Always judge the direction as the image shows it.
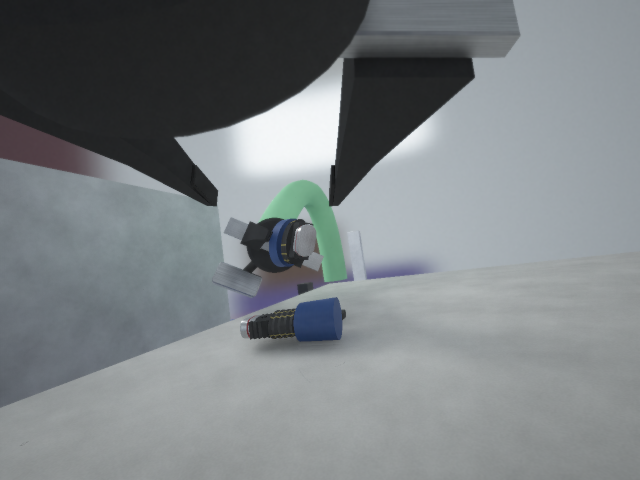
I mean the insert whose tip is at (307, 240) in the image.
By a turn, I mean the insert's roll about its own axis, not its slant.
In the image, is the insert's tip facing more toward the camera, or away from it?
Toward
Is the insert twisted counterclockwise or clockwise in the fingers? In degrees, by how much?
Counterclockwise, 13.5 deg
